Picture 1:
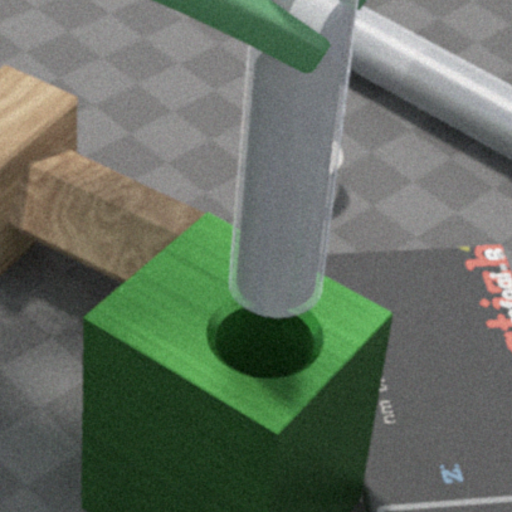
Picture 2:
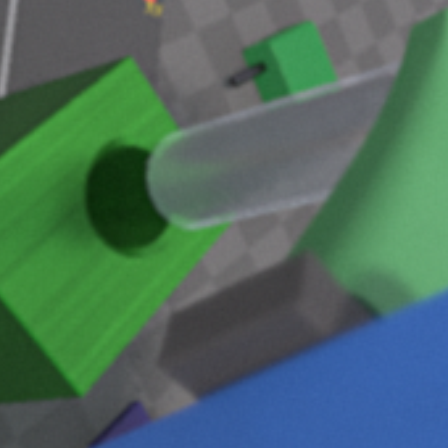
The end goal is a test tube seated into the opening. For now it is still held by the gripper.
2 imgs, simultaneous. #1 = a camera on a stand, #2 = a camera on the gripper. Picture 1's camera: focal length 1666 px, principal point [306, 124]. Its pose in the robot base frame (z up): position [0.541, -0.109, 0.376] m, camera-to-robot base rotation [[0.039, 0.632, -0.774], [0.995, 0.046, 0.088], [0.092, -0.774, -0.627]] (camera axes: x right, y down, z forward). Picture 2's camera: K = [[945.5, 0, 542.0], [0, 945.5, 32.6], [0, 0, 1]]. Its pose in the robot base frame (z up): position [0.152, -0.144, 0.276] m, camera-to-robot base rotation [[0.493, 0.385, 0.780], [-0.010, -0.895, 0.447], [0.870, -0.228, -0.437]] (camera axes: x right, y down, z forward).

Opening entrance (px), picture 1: [265, 334]
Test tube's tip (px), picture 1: [275, 289]
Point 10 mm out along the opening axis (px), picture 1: [268, 303]
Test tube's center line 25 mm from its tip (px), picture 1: [284, 199]
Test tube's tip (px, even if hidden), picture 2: [188, 179]
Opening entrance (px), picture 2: [138, 195]
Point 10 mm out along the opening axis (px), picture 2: [170, 187]
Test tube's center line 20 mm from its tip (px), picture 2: [254, 161]
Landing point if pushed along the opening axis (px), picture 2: [140, 190]
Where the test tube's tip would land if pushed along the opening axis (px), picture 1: [269, 335]
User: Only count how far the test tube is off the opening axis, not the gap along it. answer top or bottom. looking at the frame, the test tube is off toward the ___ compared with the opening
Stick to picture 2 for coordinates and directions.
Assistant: top
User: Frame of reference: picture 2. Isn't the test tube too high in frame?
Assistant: Yes
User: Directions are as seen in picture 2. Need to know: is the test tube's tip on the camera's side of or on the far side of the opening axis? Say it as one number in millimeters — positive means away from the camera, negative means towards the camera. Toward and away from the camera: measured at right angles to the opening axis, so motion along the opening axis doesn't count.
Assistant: 1
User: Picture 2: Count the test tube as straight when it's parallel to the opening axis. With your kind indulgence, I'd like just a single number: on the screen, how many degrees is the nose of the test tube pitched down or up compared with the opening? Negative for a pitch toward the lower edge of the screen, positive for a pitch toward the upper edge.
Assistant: -2°
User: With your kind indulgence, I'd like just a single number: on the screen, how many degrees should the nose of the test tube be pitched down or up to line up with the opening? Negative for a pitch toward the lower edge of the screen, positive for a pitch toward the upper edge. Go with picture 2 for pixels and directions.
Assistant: +2°
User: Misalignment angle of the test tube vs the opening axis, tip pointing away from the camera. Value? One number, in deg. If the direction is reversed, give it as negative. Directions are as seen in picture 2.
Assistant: 3
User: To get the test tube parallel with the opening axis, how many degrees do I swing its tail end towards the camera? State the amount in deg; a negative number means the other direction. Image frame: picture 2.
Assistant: -3
